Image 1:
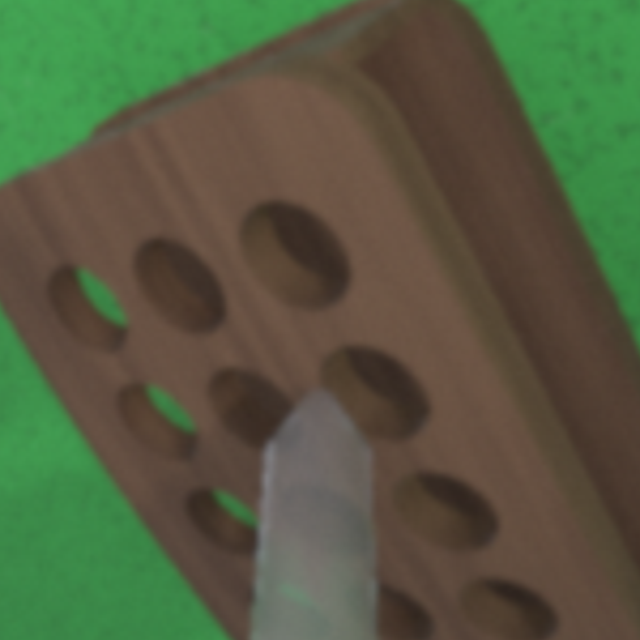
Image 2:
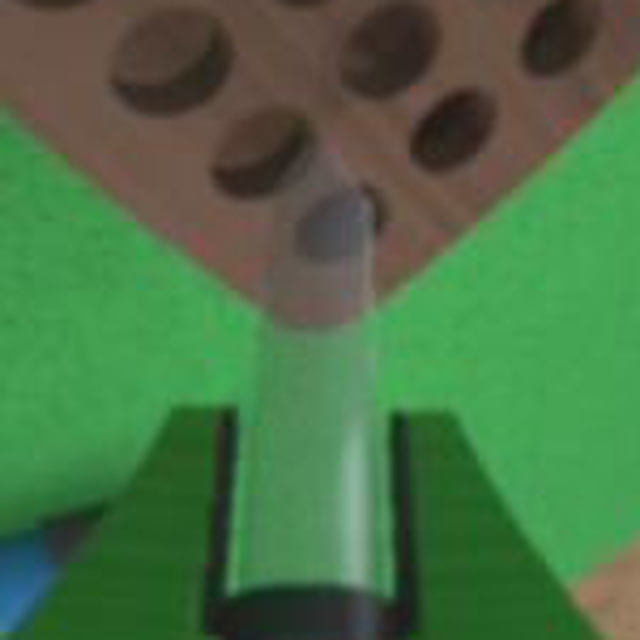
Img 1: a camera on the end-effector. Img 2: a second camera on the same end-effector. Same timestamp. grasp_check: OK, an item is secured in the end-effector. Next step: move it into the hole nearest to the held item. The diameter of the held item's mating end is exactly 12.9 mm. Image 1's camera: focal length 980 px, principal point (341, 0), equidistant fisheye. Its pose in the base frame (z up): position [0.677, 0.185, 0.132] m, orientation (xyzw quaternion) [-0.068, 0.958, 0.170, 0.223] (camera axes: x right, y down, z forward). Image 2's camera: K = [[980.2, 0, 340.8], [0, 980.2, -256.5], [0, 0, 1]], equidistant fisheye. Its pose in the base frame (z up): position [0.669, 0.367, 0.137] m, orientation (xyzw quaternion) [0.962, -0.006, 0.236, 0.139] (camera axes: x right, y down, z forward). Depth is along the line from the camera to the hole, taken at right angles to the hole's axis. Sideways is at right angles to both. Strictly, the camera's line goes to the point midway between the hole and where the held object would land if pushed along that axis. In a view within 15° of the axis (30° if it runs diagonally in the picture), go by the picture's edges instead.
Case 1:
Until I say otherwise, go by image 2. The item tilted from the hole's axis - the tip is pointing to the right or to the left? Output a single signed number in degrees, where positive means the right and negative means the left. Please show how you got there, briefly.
Tip at (319, 150)
50 mm back along its center line: (312, 465)
If it were straight, that would be at (534, 410)
The difference has a component of 204.5 px to the left
At about 9.76 px/mm, that's 204.5 / 9.76 = 21.0 mm
Its tail end leans asin(21.0 / 50) = 25° that way, so its tip points to the right
So: 25
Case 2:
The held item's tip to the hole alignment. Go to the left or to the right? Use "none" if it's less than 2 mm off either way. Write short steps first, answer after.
Tip at (319, 150), hole at (266, 155)
Gap along the axis ≈ 3.0 mm
Pushed straight in, it lands at (310, 137)
Its miss has a component of 45.6 px to the right
Scale that way ≈ 7.17 px/mm
Offset = 45.6 / 7.17 = 6.4 mm
So: Left
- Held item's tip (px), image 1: (319, 397)
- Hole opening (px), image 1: (373, 394)
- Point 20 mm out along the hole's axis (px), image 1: (302, 490)
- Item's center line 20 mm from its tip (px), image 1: (317, 504)
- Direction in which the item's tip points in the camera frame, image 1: [0.00, -0.31, 0.95]
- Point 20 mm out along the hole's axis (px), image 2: (332, 248)
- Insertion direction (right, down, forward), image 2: [-0.46, -0.26, 0.85]
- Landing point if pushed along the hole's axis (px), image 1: (329, 385)
